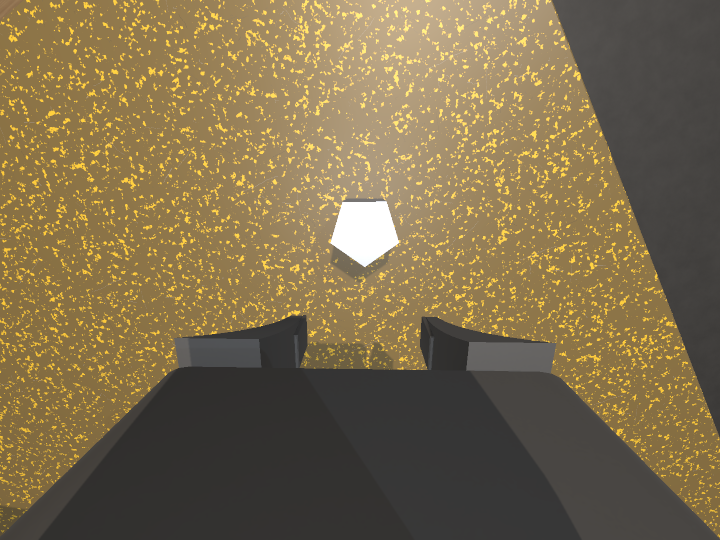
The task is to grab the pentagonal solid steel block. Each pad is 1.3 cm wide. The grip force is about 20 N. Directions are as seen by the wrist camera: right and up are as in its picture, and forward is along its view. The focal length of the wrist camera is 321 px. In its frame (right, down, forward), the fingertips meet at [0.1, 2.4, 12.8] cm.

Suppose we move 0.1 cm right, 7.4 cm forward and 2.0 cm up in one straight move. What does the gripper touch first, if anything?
Nothing
